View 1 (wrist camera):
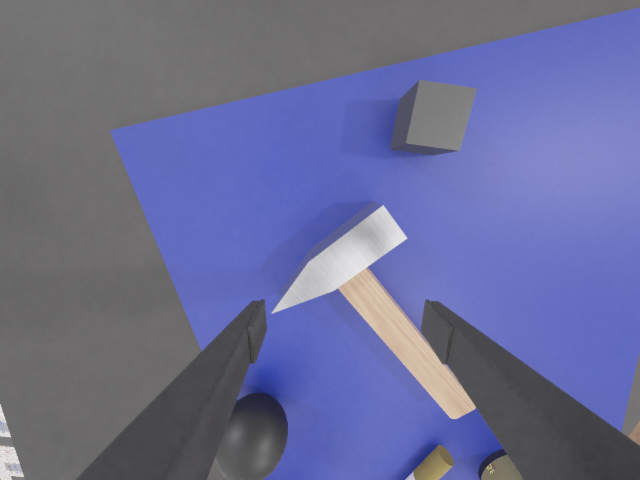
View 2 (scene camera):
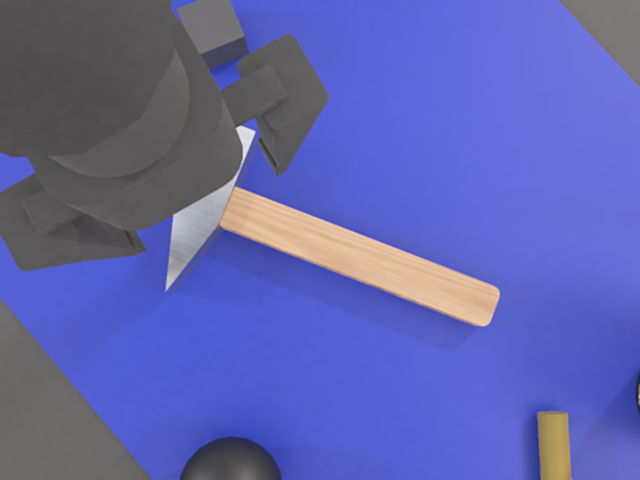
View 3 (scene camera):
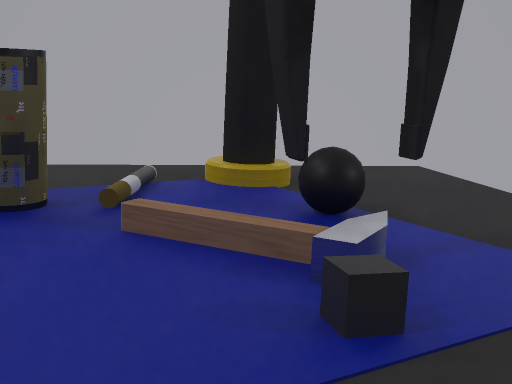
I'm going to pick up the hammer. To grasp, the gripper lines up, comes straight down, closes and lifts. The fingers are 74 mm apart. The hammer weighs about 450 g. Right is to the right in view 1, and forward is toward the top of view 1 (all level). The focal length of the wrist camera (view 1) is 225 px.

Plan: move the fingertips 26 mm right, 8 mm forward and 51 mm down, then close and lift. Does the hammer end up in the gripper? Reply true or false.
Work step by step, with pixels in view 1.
Open fingertips: [320, 260] and [429, 260]
Their height above the table: 13 mm
Way in: a finger hits the hammer at [318, 278].
Answer: false

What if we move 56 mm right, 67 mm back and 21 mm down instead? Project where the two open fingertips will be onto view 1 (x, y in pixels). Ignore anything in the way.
[367, 386] and [482, 387]

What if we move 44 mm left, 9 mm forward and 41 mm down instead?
[212, 263] and [327, 264]
